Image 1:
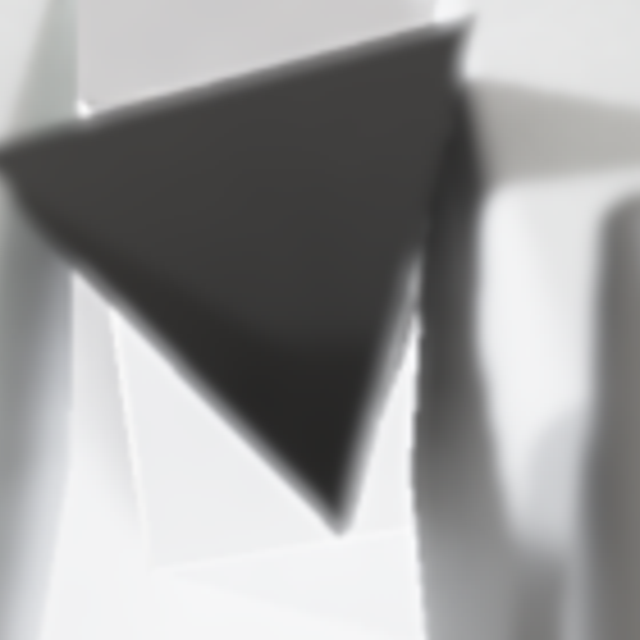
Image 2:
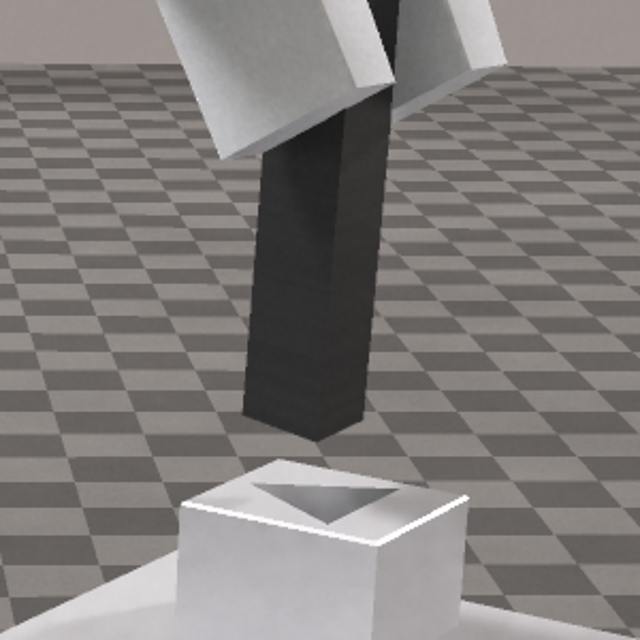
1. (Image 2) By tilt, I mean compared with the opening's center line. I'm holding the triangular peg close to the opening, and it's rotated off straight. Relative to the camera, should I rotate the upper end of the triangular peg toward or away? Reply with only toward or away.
toward
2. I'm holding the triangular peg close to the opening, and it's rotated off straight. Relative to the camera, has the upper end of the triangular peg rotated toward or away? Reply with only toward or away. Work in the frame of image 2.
away
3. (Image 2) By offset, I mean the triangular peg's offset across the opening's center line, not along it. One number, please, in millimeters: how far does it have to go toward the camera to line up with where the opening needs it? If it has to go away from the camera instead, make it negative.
+3 mm
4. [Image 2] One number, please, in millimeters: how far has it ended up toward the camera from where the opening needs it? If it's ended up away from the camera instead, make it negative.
-3 mm
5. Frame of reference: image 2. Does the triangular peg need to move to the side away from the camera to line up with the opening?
No
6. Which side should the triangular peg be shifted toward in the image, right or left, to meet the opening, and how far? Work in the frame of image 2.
Right, 3 mm
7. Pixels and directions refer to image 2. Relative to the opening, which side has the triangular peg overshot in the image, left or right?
Left
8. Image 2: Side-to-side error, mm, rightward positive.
-3 mm
